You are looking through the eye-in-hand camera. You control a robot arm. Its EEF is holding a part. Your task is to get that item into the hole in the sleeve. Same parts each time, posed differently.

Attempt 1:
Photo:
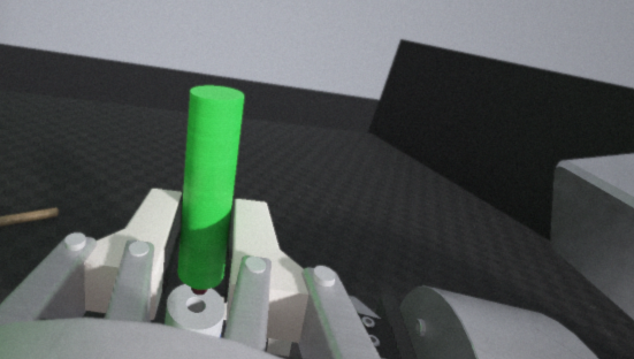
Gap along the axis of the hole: 6.4 mm

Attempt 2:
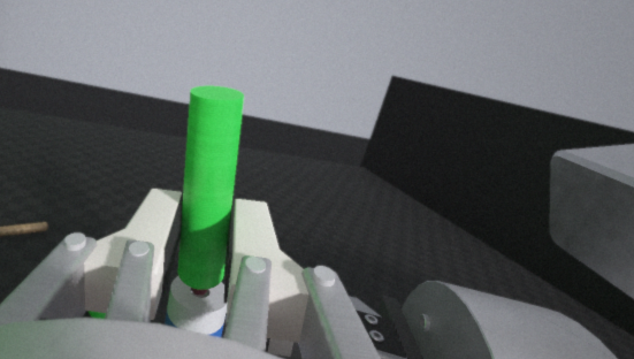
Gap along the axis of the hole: 0.5 mm

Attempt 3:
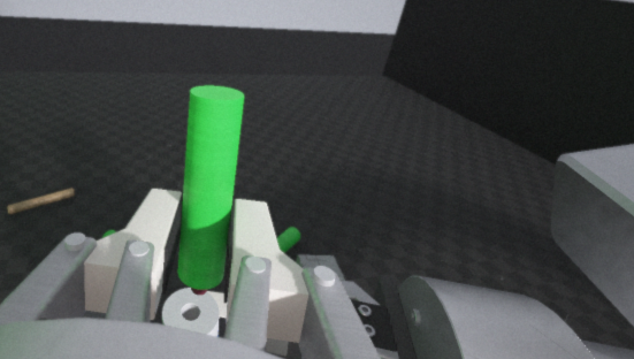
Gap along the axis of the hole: 10.9 mm

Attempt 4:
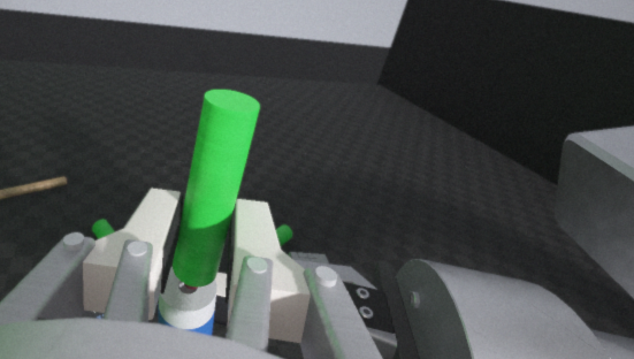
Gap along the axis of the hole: 0.6 mm

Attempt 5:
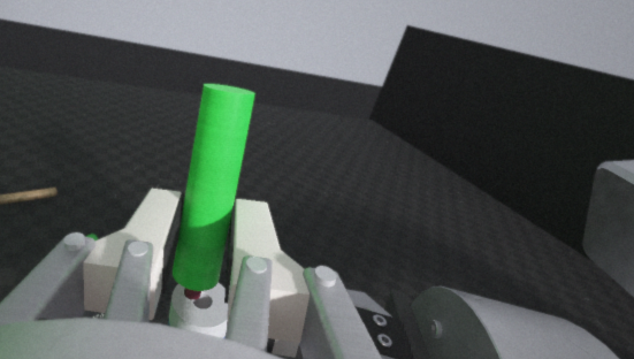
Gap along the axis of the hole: 0.5 mm

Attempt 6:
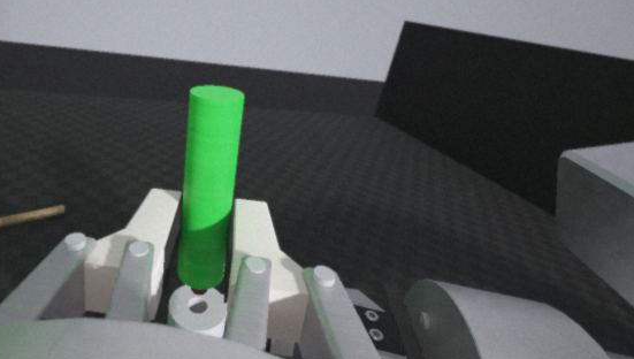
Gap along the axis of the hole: 6.7 mm

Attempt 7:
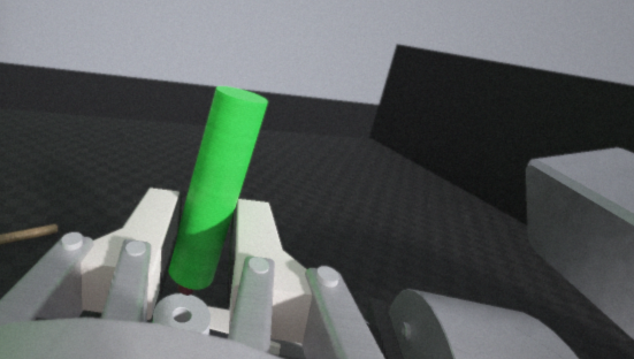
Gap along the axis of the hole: 11.5 mm

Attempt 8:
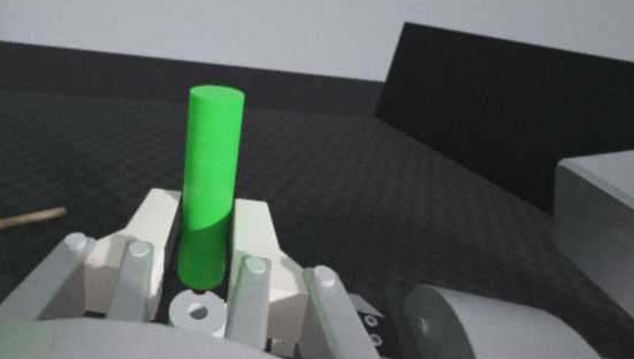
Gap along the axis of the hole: 9.2 mm
